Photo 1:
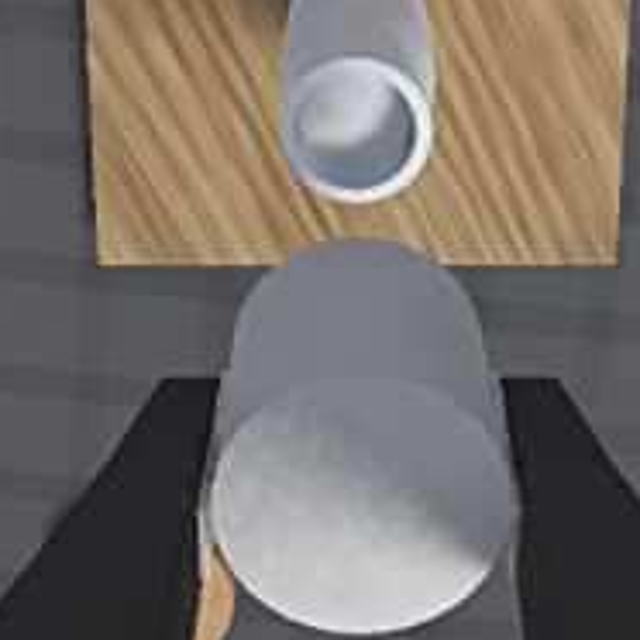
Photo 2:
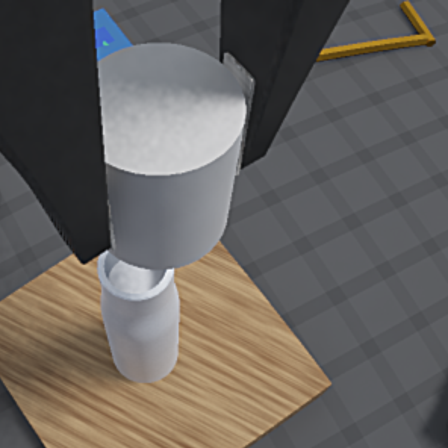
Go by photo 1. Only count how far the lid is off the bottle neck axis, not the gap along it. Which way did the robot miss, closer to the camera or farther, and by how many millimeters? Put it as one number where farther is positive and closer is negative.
+9.7 mm
